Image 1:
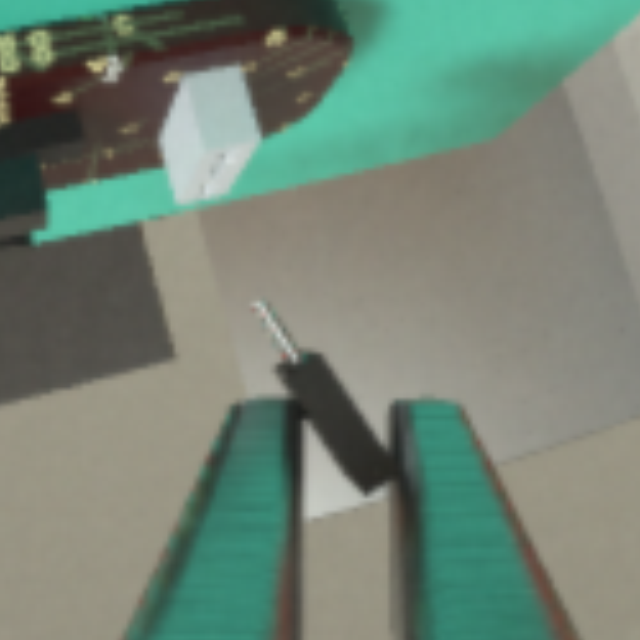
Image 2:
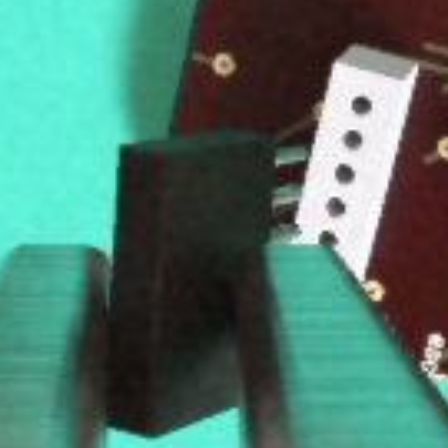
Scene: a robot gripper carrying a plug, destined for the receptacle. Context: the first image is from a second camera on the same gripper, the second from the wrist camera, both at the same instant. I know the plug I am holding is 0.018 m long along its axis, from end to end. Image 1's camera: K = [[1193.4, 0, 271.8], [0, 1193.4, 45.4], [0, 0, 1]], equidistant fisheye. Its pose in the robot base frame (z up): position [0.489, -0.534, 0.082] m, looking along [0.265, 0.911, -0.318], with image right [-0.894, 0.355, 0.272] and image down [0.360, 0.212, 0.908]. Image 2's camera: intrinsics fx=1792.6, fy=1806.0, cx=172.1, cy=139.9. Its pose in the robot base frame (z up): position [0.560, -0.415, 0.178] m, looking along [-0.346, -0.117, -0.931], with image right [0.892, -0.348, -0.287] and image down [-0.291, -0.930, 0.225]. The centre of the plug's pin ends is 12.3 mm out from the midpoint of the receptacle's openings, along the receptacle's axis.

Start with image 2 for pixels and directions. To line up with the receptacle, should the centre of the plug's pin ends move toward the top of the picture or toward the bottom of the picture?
up

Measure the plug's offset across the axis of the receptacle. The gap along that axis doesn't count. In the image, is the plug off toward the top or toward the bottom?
Bottom
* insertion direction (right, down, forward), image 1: [-0.27, -0.91, 0.32]
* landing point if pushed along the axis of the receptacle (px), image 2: (332, 201)
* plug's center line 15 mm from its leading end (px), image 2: (162, 285)
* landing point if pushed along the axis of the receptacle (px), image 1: (220, 171)
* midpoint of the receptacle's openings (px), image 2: (338, 190)

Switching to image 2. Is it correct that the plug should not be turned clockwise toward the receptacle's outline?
No

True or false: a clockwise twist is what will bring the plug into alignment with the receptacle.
True
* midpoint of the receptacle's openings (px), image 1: (216, 174)
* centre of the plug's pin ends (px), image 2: (293, 250)

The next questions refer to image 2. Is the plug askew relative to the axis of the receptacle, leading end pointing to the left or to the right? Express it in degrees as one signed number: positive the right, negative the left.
17

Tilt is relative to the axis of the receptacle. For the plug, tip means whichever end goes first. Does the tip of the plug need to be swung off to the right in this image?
No.
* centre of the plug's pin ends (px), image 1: (257, 304)

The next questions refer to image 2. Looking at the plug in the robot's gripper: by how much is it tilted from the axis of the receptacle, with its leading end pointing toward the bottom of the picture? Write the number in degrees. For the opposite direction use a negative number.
7
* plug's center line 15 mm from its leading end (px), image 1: (351, 446)
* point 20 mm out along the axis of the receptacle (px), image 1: (276, 389)
